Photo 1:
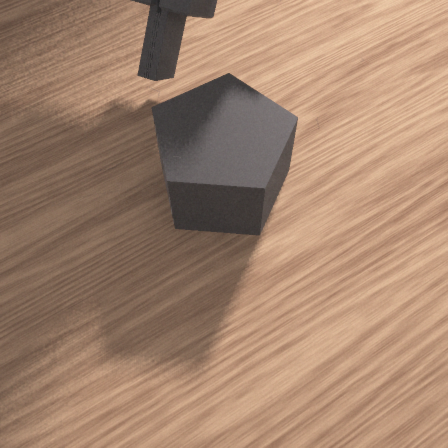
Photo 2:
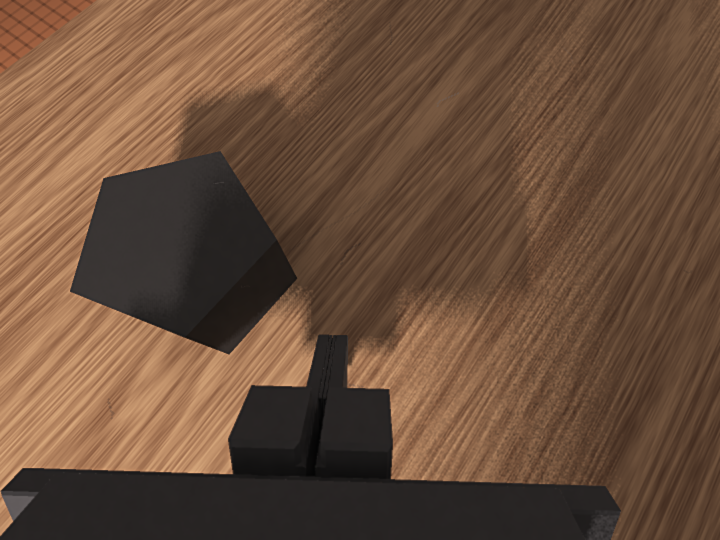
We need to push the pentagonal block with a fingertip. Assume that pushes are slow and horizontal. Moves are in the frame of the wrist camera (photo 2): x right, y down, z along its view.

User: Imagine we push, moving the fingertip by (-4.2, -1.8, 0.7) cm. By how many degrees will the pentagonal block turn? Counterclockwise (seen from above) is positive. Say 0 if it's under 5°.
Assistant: -13

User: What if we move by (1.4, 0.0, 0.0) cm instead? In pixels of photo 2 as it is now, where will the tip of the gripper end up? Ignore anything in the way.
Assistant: (376, 367)

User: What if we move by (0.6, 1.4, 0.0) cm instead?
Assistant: (351, 411)

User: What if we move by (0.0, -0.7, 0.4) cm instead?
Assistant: (334, 341)

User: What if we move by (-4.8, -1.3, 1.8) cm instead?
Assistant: (202, 319)
